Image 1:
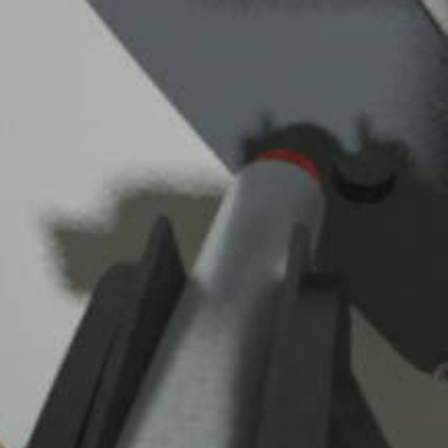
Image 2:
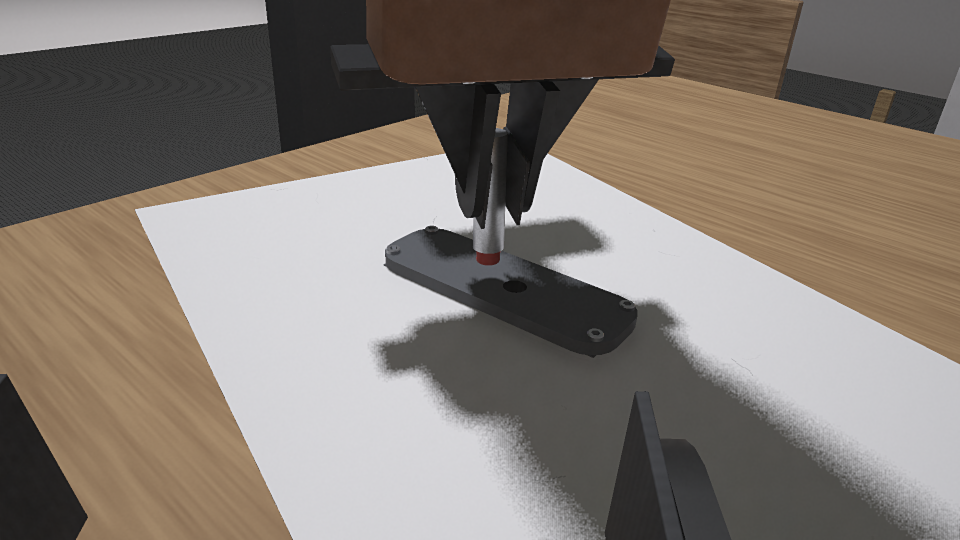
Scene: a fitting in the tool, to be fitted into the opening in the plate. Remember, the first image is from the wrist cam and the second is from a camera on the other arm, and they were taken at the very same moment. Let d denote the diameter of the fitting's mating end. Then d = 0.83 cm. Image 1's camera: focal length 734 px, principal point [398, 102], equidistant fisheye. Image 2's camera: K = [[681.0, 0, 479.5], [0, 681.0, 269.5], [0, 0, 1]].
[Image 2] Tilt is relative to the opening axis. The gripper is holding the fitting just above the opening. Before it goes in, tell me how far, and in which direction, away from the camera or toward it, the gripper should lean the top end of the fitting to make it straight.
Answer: 2 degrees, toward the camera

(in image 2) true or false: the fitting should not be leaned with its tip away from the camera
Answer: false

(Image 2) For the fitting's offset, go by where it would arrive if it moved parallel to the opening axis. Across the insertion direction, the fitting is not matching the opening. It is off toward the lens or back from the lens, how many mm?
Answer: Back from the lens, 1.6 mm.

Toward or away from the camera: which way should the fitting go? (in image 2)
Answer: Toward the camera

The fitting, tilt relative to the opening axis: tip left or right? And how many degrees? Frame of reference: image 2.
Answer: Right, 2°

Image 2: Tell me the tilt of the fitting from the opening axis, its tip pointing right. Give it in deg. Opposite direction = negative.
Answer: 2

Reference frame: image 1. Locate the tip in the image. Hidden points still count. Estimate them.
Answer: [284, 178]

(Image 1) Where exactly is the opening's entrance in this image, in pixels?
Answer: [363, 177]

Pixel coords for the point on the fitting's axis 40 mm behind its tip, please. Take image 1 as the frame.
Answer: [196, 444]

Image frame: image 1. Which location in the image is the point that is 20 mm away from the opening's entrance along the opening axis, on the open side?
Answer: [352, 275]

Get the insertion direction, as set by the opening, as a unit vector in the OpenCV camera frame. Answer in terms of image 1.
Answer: [0.02, -0.44, 0.90]

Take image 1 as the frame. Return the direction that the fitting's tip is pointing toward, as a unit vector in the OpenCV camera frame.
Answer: [0.04, -0.41, 0.91]

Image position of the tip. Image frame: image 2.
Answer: [488, 260]

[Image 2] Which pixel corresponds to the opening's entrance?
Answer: [514, 286]

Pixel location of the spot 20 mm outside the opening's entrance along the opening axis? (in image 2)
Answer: [518, 235]

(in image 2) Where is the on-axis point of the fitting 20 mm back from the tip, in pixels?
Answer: [489, 207]

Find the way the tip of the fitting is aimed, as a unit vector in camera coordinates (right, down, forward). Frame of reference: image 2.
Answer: [-0.01, 0.88, 0.47]

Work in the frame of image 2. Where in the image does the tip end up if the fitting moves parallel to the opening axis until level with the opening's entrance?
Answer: [486, 282]

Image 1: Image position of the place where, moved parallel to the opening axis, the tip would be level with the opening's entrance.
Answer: [295, 141]

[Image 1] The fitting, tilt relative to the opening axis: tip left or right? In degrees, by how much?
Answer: Right, 1°

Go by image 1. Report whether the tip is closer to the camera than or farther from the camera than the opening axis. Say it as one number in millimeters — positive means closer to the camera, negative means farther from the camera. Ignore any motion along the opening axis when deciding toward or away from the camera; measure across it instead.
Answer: 3.3

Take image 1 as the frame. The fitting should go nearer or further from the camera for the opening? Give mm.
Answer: Further, 3.3 mm.
